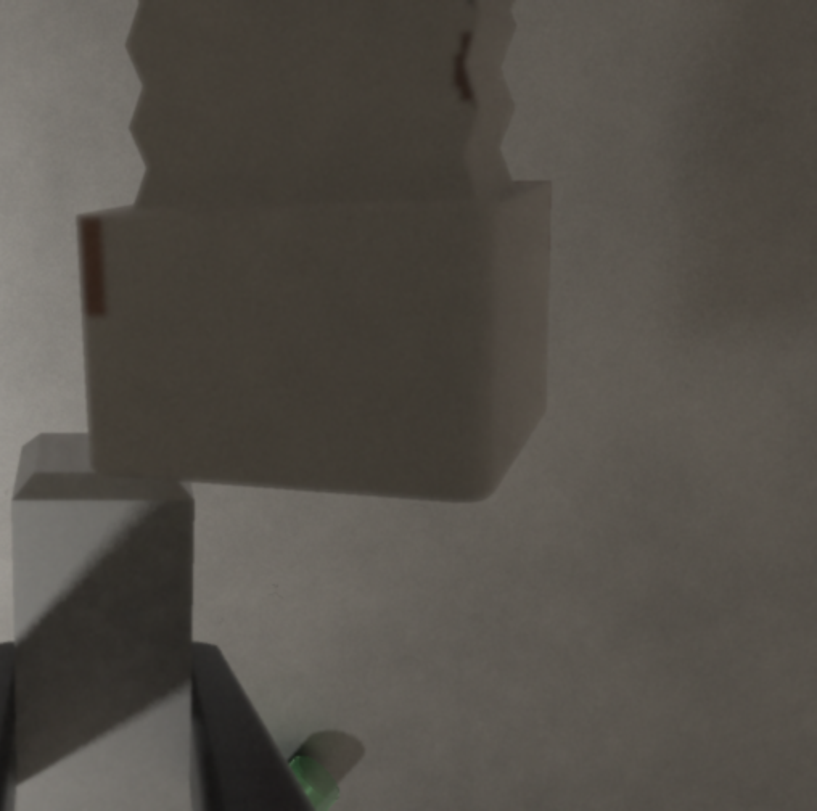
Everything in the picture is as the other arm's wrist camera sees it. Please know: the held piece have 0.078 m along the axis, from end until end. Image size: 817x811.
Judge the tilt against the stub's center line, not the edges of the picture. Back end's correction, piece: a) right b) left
a

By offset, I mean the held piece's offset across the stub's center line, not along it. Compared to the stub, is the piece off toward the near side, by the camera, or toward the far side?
Toward the near side, 21.9 mm.

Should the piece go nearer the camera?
No

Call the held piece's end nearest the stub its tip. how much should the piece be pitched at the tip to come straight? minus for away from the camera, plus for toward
-3°

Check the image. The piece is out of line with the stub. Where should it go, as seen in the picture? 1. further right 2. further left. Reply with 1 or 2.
2

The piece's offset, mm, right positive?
17.8 mm

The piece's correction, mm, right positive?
-17.8 mm
